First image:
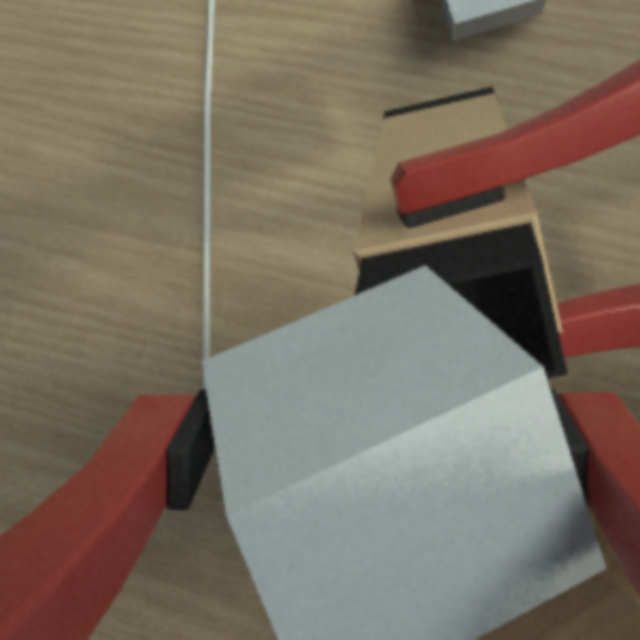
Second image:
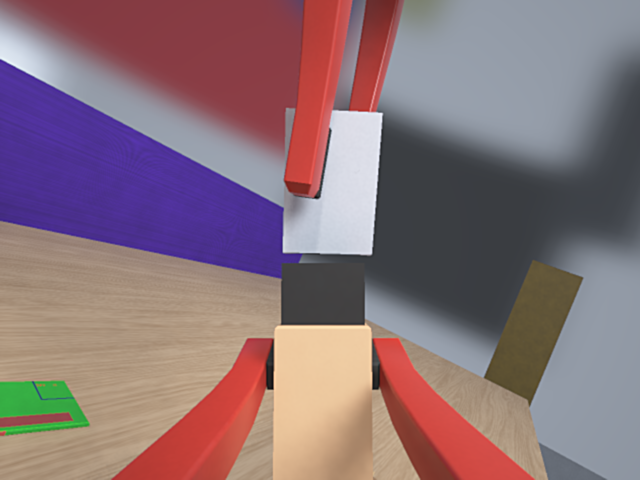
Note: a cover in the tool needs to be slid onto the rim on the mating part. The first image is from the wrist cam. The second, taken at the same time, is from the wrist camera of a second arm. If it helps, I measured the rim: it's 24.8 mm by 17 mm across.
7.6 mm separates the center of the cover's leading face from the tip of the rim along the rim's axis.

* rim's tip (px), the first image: (461,335)
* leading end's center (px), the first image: (344,387)
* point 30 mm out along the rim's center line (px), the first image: (472,486)
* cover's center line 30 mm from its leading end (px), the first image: (419,524)
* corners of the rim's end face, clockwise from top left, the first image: (354,295), (542,257), (568,374), (385,409)
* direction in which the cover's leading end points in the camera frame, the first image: [-0.27, -0.11, 0.96]
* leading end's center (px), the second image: (323,239)
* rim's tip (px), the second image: (322,265)
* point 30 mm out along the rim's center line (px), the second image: (322,142)
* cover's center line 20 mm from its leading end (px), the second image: (326,166)
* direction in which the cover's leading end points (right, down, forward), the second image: [-0.04, 0.97, 0.24]
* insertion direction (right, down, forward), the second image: [0.00, 0.99, -0.10]
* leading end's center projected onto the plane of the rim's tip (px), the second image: (323,267)
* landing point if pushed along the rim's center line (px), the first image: (350,356)
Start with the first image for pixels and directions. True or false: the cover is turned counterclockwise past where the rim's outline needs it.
True
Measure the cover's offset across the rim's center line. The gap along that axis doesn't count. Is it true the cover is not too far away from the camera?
No
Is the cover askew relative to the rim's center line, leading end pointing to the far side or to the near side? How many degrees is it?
far side, 8 degrees
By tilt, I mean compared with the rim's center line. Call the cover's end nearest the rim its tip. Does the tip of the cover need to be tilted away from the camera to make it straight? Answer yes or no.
no
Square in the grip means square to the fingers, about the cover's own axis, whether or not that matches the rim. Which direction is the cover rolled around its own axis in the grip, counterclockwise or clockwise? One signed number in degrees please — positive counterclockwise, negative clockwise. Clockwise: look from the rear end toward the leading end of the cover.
19
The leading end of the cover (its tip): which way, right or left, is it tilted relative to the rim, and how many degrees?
Left, 18°
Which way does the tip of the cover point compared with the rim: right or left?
Left
